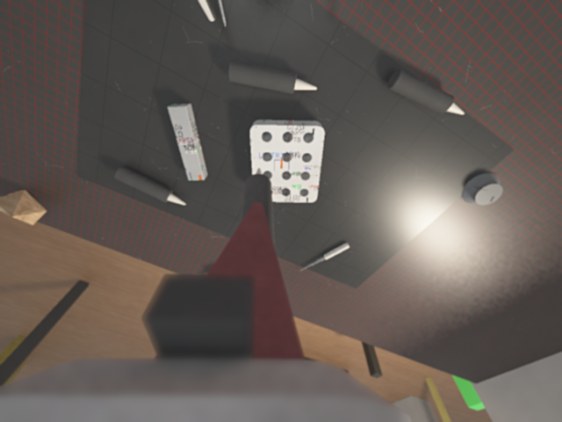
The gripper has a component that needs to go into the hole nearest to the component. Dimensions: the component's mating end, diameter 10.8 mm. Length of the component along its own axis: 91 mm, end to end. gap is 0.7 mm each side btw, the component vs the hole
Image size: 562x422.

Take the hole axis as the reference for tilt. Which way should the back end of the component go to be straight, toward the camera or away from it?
Toward the camera, by 3°.
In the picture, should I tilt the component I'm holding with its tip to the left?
No
